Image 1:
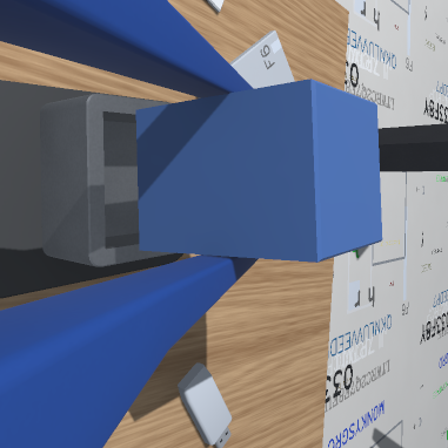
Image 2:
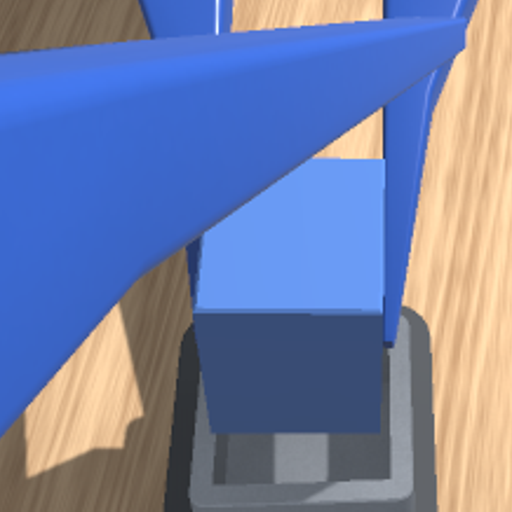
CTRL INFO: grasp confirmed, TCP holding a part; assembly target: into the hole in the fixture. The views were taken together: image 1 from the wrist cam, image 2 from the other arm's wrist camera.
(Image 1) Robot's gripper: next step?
Tilt the part's rear end 2 deg toward the bottom of the picture and 6 deg nearer to the camera, pivoting on its leading end. Shift the part 2.4 mm further from the camera. Then guide it straight in.
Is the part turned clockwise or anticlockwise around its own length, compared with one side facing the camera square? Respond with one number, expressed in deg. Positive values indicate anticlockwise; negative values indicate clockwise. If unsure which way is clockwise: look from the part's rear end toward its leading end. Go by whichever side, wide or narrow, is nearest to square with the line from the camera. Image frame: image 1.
-2
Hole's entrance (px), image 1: (159, 178)
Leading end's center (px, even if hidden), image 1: (184, 179)
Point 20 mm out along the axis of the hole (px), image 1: (207, 178)
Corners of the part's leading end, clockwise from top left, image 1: (136, 113), (220, 125), (223, 234), (139, 247)
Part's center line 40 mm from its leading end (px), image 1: (316, 173)
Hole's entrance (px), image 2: (304, 404)
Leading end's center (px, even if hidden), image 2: (299, 358)
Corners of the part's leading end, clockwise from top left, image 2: (227, 289), (378, 290), (377, 432), (214, 431)
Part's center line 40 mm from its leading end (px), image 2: (294, 256)
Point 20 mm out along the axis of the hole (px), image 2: (298, 350)
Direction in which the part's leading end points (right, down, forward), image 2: [-0.04, 0.68, 0.73]
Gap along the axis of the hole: 13.5 mm
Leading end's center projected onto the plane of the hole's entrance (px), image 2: (303, 394)
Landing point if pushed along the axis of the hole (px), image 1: (153, 179)
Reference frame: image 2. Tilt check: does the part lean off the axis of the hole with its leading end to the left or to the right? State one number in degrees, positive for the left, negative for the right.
+1
